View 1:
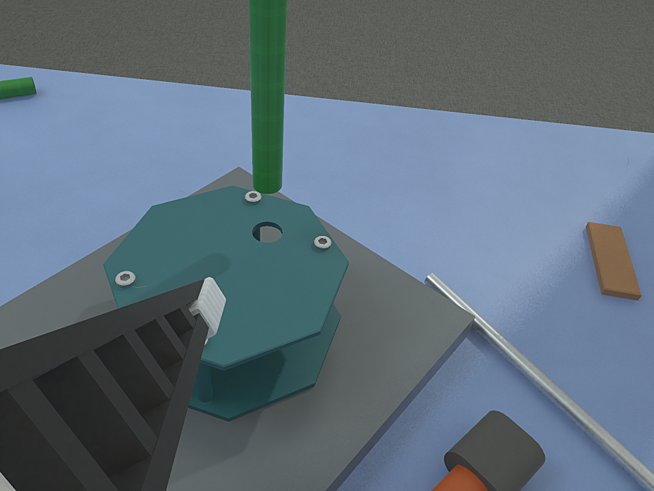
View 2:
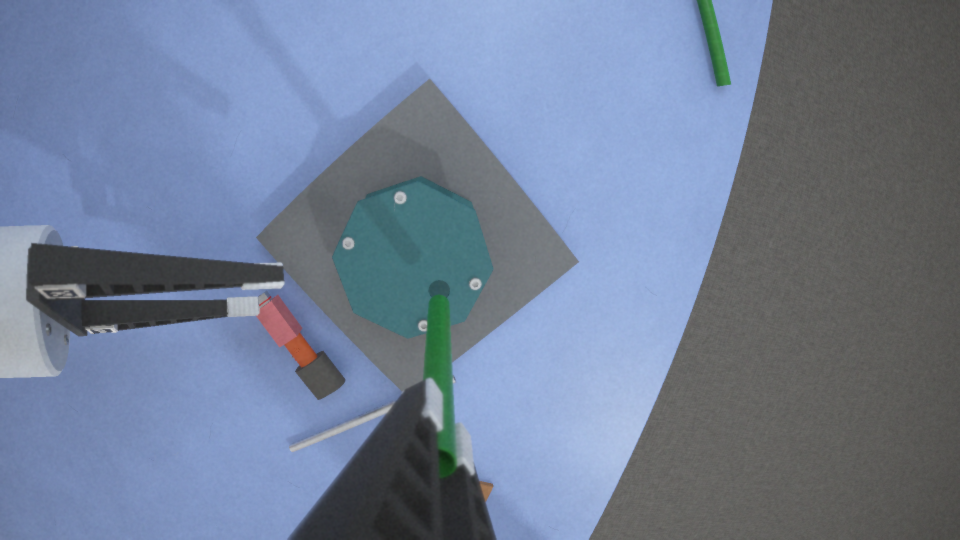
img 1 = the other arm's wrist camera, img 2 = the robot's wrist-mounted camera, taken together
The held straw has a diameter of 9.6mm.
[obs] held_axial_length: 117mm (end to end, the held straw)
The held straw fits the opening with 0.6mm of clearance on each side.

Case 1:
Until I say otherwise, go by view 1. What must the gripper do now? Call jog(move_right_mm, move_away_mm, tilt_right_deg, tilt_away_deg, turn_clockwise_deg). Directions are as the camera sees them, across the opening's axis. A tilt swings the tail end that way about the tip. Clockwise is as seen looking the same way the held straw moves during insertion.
jog(0.0, 0.0, 0, 0, 0)

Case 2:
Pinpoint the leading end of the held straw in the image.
(267, 184)

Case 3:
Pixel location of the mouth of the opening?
(267, 232)

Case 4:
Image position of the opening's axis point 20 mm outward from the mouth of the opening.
(267, 188)

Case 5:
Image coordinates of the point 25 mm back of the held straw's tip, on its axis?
(267, 118)

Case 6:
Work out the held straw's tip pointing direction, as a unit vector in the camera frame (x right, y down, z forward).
[-0.07, 0.70, 0.71]

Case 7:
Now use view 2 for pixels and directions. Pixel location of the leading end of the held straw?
(439, 304)

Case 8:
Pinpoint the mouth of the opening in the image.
(439, 290)

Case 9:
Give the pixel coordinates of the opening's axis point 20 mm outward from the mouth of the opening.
(439, 303)

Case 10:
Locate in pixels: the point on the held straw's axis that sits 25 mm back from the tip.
(438, 324)

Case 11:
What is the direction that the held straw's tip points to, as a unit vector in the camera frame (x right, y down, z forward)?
[-0.07, -0.26, 0.96]

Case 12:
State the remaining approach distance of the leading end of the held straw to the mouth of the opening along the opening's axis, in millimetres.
22 mm

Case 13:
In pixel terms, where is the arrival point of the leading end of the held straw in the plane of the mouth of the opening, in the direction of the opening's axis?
(439, 290)

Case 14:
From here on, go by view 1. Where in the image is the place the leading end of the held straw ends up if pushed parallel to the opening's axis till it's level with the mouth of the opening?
(267, 232)

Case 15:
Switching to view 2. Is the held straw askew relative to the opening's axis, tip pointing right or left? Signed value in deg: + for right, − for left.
0
